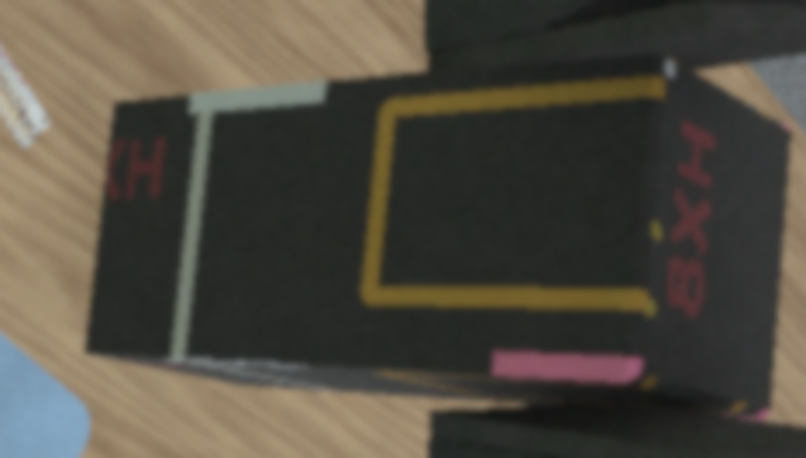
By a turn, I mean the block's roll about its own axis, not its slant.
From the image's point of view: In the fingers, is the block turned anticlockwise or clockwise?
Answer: clockwise

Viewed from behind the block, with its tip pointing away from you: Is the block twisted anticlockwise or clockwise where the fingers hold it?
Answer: clockwise

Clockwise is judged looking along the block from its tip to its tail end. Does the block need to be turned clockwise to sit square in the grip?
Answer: yes
